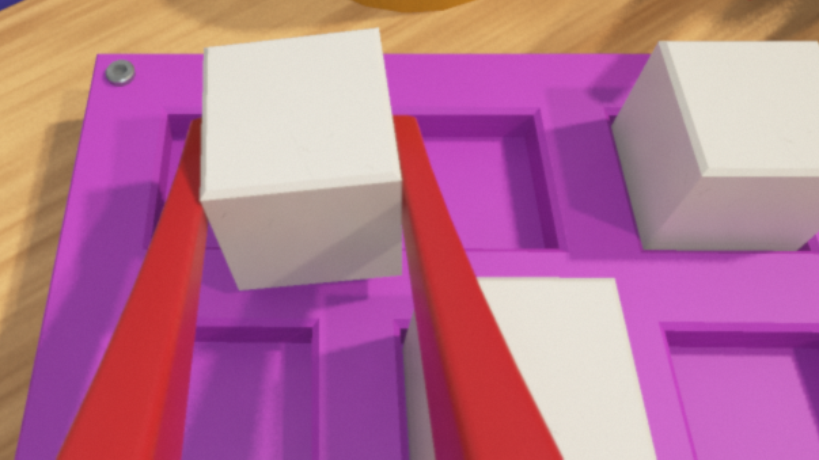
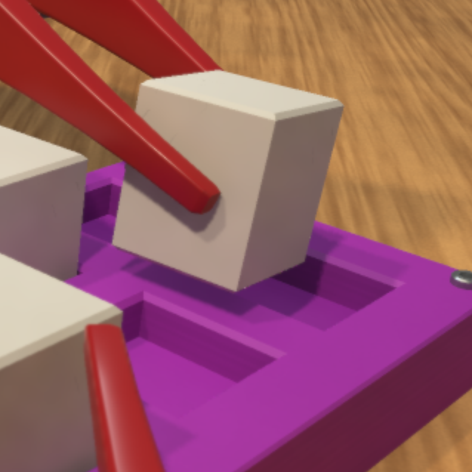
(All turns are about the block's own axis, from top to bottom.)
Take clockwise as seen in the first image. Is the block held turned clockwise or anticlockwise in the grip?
anticlockwise
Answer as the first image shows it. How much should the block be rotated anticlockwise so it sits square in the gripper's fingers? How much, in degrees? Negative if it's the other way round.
-3
